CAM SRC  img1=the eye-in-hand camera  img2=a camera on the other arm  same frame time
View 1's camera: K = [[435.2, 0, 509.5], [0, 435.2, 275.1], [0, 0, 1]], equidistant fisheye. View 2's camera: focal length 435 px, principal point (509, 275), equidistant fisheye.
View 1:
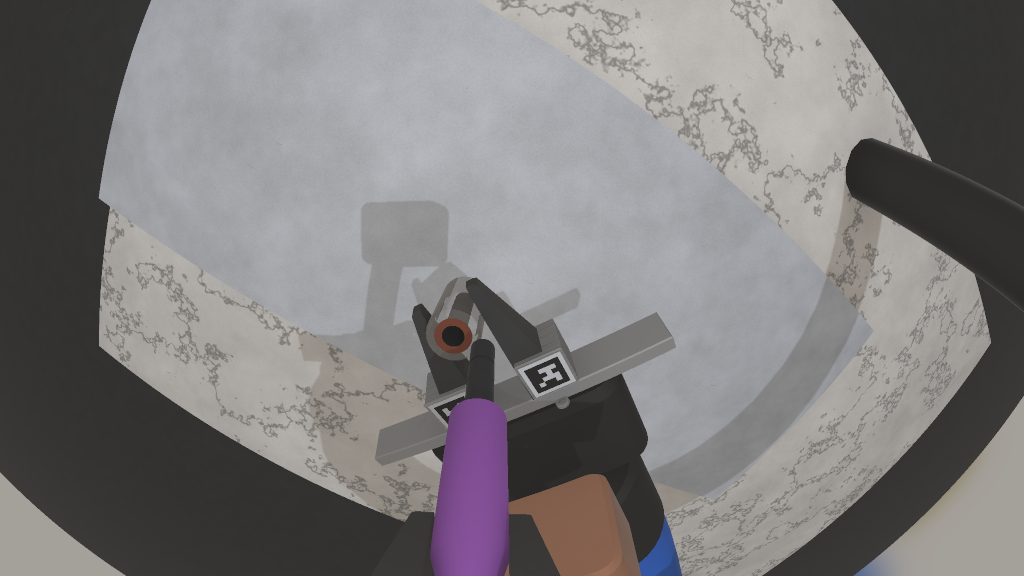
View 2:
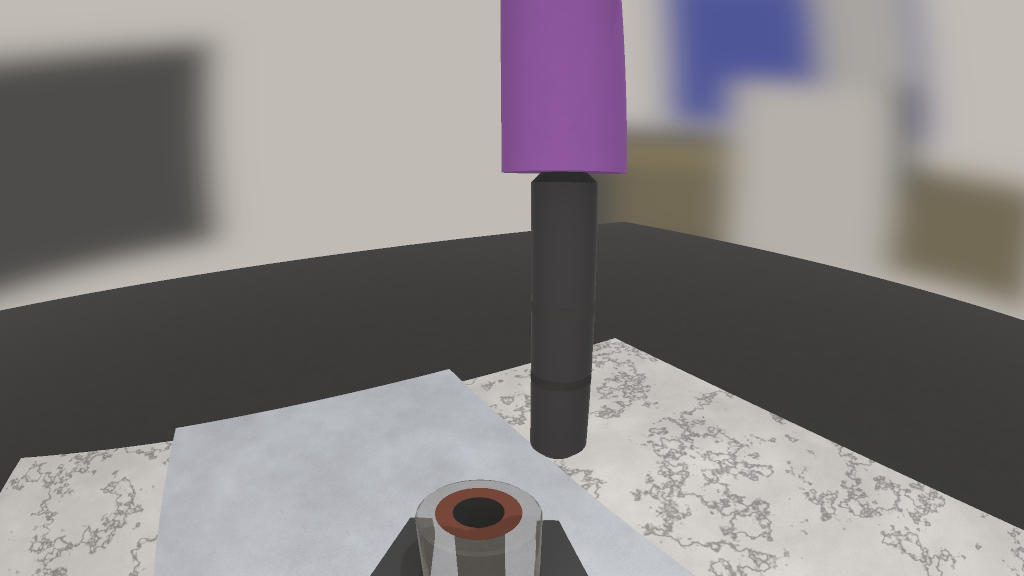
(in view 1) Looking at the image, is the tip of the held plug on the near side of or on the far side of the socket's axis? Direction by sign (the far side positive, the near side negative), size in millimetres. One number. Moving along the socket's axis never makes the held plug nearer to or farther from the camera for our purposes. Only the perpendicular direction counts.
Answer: -4.4
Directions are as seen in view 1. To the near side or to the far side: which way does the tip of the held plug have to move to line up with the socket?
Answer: Far side
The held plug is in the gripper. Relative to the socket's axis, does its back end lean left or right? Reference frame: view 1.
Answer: Right
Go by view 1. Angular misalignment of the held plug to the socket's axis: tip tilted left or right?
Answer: Left
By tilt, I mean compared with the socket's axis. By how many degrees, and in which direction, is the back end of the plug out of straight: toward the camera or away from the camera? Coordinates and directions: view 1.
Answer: 4°, away from the camera
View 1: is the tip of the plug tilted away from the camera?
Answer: no
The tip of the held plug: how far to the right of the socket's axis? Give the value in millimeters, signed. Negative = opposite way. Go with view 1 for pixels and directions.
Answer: +8.8
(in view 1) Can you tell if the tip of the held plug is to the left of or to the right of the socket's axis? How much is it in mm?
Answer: Right, 8.8 mm
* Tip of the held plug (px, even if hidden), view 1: (483, 347)
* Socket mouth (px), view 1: (453, 336)
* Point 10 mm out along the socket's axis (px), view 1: (448, 351)
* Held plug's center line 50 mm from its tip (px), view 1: (473, 494)
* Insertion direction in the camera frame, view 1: [0.01, -0.28, 0.96]
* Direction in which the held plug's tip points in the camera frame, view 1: [-0.02, -0.36, 0.93]
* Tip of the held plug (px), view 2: (557, 447)
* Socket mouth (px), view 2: (478, 512)
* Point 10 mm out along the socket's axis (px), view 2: (476, 447)
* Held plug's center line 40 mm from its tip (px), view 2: (563, 70)
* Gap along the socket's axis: 11.3 mm
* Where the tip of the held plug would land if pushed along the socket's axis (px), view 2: (553, 523)
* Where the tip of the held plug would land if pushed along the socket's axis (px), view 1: (485, 330)
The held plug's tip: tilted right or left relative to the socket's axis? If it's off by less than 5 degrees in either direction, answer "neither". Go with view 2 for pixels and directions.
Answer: neither
